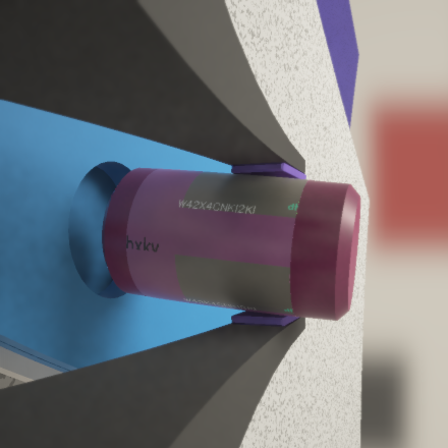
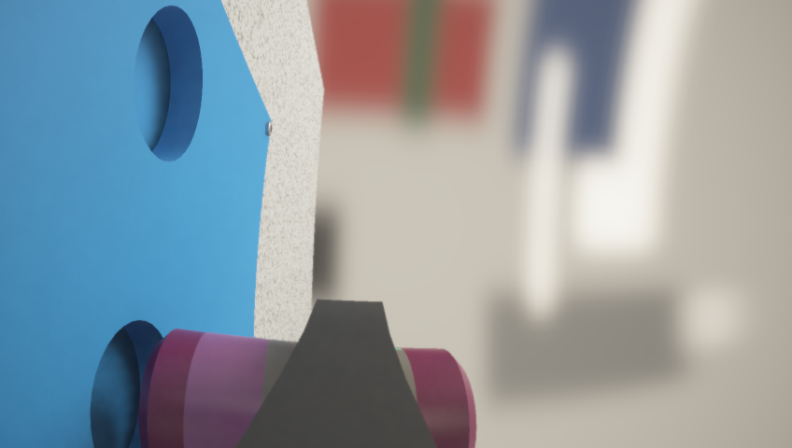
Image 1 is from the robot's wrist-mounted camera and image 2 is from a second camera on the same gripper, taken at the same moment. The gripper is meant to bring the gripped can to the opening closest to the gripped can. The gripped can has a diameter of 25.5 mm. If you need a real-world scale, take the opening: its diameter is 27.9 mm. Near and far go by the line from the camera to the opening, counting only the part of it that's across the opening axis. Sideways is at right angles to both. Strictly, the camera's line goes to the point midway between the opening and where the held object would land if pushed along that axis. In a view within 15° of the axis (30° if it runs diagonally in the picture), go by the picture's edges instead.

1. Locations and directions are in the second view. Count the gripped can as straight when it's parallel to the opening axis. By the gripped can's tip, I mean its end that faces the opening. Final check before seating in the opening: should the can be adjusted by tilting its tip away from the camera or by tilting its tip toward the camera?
It should be adjusted by tilting its tip 9° away from the camera.
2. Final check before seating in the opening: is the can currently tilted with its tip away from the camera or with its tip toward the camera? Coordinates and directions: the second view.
It is tilted with its tip 9° toward the camera.
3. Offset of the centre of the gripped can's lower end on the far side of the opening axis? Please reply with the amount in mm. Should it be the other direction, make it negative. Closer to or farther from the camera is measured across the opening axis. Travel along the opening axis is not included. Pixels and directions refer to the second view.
1.0
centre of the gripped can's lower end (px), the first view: [130, 230]
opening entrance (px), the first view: [113, 229]
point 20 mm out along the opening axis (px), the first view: [192, 228]
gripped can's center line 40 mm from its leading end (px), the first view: [316, 249]
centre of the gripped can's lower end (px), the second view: [161, 404]
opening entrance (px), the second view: [139, 406]
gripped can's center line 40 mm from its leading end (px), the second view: [408, 423]
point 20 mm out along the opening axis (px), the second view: [257, 424]
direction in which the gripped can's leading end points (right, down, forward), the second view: [-0.97, -0.10, -0.22]
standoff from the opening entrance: 3.6 mm
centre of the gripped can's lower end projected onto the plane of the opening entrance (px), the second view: [142, 401]
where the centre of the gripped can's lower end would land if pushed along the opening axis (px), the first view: [117, 230]
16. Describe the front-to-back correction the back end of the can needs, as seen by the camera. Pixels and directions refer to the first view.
Leaning toward the camera
